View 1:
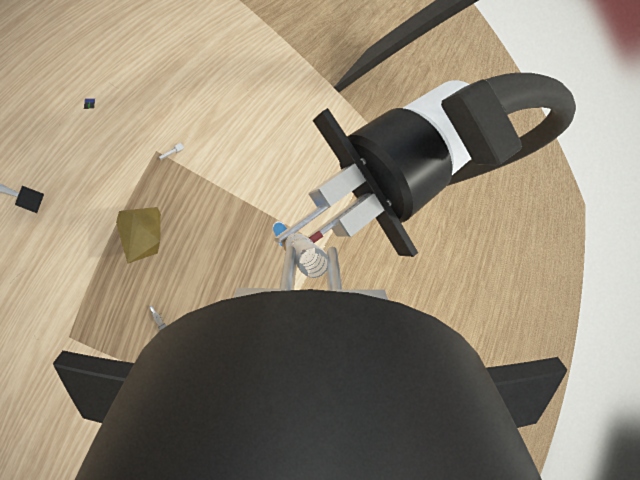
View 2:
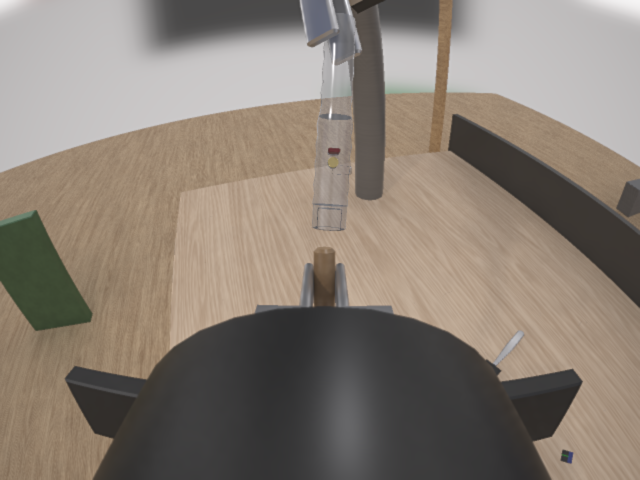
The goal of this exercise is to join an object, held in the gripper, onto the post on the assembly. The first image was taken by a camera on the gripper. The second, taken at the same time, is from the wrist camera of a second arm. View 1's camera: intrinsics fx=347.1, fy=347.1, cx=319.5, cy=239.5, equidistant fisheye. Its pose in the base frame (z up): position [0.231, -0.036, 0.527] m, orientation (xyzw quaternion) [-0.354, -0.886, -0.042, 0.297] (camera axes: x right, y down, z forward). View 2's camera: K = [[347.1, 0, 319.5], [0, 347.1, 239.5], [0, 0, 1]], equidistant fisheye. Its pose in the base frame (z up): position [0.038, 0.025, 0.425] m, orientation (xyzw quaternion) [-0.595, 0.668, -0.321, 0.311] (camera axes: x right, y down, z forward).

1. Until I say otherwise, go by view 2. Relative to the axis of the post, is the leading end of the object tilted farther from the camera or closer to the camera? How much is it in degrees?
0.5 degrees farther
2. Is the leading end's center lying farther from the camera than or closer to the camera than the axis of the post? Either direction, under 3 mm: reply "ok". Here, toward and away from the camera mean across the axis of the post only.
Closer
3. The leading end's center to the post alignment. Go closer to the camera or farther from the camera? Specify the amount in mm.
3.8 mm farther
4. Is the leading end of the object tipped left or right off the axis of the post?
Left
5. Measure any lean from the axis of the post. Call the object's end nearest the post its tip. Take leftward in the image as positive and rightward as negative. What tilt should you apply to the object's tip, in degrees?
-3.3°
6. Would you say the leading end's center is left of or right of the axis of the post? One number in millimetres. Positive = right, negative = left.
1.5
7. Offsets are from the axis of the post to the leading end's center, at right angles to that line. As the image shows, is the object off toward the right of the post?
Yes
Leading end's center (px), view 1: (295, 243)
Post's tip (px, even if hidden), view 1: (290, 247)
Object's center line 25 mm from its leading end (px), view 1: (299, 247)
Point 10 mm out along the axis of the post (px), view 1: (292, 249)
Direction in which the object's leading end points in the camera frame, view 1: [-0.15, -0.08, 0.99]
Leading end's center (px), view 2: (328, 228)
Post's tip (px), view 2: (324, 248)
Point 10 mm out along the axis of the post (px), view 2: (324, 221)
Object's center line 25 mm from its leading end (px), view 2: (332, 159)
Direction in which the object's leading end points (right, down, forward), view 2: [-0.06, 0.99, 0.16]
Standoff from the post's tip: 7.8 mm
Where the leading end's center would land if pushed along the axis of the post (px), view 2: (328, 249)
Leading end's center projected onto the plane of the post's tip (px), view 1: (294, 241)
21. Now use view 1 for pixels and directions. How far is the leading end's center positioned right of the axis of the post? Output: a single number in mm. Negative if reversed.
2.3
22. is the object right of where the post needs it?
yes
